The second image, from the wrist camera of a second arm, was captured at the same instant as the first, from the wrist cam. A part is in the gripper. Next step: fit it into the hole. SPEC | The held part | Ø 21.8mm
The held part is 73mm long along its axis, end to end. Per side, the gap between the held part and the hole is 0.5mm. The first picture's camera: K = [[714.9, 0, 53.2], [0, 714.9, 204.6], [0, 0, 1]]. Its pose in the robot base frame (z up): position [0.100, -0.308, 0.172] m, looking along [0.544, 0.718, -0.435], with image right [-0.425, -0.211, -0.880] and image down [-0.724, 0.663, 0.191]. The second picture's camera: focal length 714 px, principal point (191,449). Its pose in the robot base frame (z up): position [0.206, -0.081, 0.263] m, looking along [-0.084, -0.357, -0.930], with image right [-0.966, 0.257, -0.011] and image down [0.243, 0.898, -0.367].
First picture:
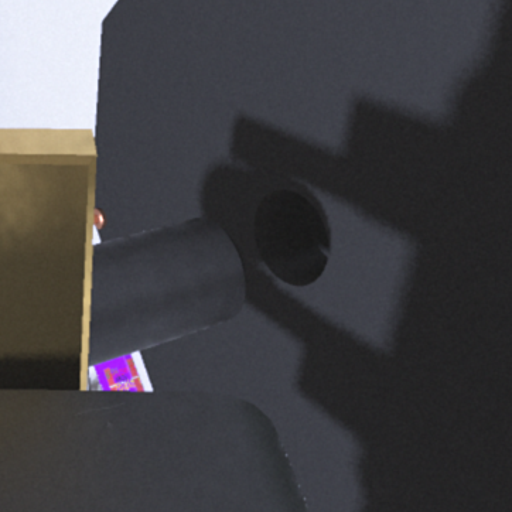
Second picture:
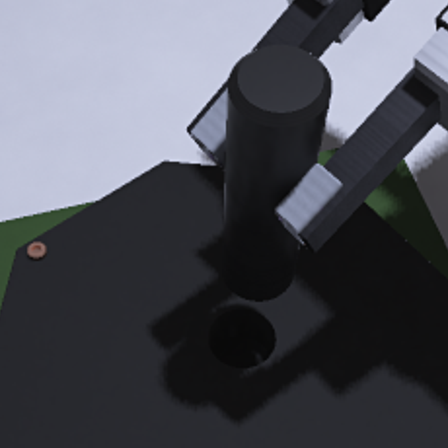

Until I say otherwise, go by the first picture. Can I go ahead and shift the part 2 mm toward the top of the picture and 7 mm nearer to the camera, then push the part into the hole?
Not yet. That move goes the wrong way. Tilt the part's back end 3 degrees nearer to the camera, pivoting on its tip. Shift the part 2 mm toward the top of the picture and 7 mm further from the camera. Then slide it straight in.
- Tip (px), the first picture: (218,267)
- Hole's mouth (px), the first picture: (289,237)
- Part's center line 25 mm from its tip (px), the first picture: (111,298)
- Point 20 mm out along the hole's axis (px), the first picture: (221,257)
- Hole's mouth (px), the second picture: (242,338)
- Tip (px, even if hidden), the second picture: (257,273)
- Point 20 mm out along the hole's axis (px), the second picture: (245,304)
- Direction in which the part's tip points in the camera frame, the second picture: [0.02, 0.31, 0.95]
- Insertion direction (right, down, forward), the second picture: [0.01, 0.37, 0.93]
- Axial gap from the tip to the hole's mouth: 27 mm
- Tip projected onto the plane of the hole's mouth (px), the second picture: (251,321)
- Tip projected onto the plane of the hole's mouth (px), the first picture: (313,239)
